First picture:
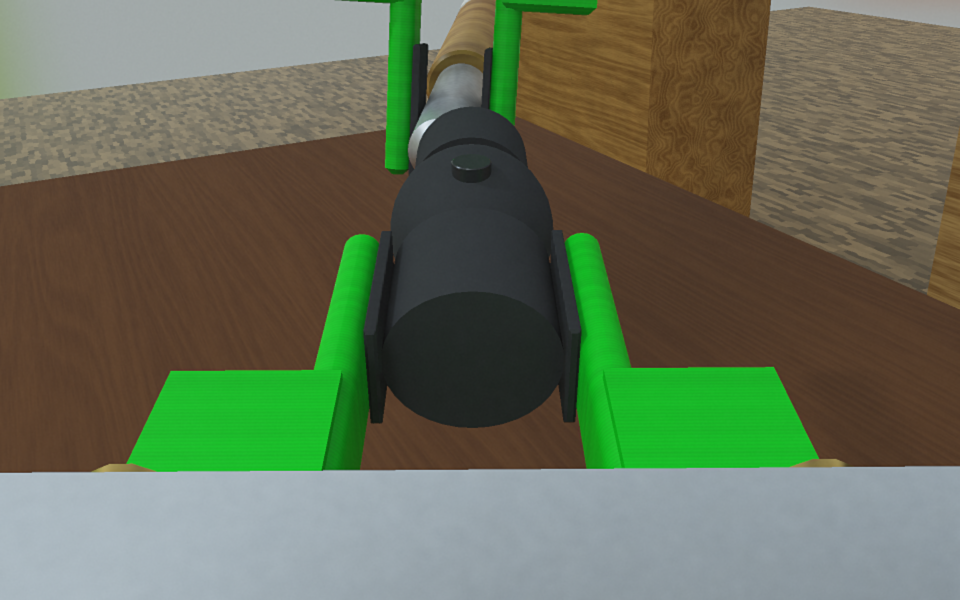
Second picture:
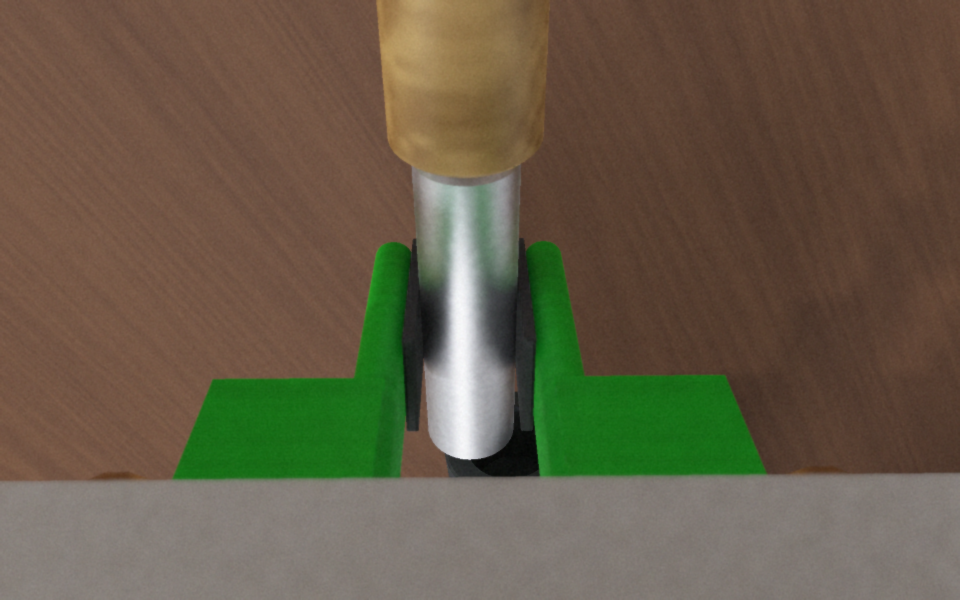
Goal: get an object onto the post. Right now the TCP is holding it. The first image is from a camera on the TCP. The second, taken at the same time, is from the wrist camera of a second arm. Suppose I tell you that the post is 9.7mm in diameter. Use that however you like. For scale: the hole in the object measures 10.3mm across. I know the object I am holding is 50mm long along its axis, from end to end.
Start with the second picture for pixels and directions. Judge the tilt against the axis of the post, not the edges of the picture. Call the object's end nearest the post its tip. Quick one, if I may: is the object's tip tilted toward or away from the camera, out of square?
Toward
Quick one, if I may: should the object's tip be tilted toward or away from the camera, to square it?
Away
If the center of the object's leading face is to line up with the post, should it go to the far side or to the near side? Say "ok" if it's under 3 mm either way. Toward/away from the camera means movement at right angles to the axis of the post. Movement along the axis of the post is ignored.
ok
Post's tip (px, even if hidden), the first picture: (440, 155)
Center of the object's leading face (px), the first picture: (471, 158)
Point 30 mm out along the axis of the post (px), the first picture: (413, 236)
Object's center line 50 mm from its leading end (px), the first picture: (472, 361)
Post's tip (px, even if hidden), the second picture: (471, 435)
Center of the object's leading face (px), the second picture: (510, 441)
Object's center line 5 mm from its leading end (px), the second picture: (512, 466)
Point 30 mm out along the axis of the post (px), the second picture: (473, 580)
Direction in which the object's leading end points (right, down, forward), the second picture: [-0.09, -0.70, -0.71]
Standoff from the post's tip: 0.9 mm
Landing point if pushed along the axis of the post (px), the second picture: (510, 436)
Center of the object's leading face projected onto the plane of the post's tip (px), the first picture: (471, 156)
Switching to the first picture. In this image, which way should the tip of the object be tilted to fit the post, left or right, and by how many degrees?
Right, 5 degrees
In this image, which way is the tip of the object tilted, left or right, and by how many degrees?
Left, 5 degrees
